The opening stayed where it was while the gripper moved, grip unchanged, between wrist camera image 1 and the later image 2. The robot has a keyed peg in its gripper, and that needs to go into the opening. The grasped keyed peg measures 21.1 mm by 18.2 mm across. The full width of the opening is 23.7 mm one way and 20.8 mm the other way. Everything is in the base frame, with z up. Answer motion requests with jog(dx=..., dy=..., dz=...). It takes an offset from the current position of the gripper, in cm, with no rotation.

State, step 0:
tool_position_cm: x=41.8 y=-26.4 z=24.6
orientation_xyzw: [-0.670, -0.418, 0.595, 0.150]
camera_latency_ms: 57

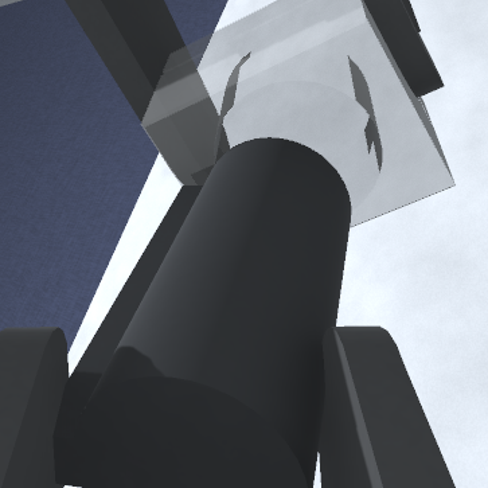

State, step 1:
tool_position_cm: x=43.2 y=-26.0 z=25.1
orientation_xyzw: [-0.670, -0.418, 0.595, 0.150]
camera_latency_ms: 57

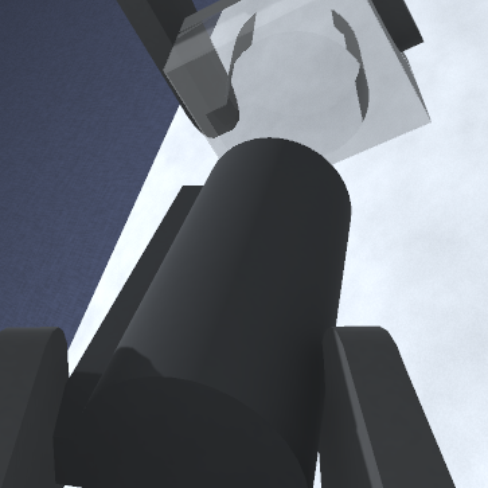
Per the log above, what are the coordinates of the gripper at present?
x=43.2 y=-26.0 z=25.1

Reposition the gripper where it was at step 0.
jog(dx=-1.4, dy=-0.4, dz=-0.5)
